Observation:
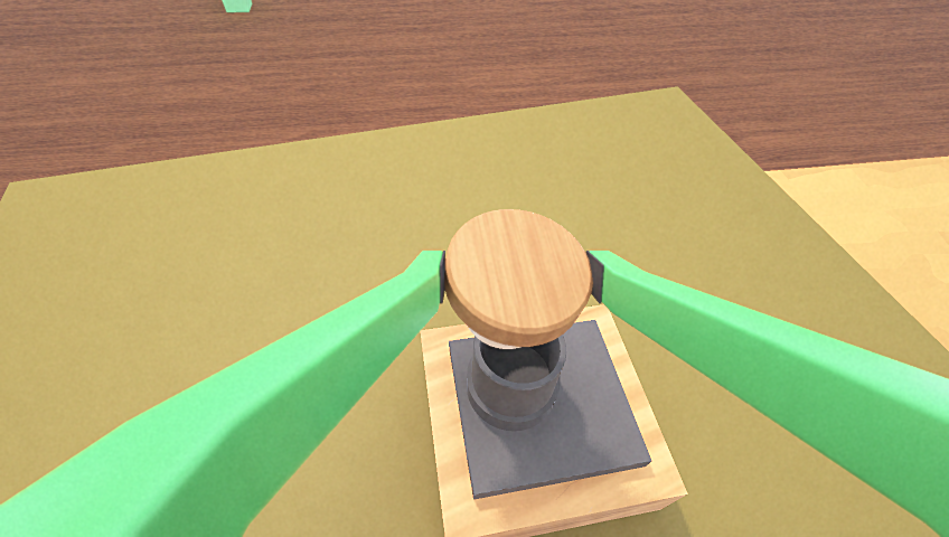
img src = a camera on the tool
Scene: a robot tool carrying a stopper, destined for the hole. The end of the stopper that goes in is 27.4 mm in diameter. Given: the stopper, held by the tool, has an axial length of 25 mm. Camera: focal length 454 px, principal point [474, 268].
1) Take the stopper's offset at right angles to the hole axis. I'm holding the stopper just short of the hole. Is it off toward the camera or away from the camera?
It's off toward the camera.
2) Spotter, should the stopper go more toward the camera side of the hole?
No
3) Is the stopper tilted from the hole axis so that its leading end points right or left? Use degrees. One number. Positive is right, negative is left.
-6
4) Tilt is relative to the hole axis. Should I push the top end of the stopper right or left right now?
Left
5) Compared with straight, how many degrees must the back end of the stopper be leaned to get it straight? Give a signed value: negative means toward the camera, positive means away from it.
+3°
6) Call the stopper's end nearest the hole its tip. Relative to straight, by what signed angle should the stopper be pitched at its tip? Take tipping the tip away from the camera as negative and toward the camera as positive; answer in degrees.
+3°
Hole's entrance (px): [520, 345]
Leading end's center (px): [503, 310]
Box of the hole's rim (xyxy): [479, 311, 560, 383]
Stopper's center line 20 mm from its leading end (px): [517, 274]
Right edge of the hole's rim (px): [560, 353]
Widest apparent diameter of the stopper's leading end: 84 px
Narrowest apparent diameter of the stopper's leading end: 72 px
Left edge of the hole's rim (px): [480, 337]
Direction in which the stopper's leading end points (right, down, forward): [-0.12, 0.55, 0.82]
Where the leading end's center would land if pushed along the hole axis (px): [498, 351]
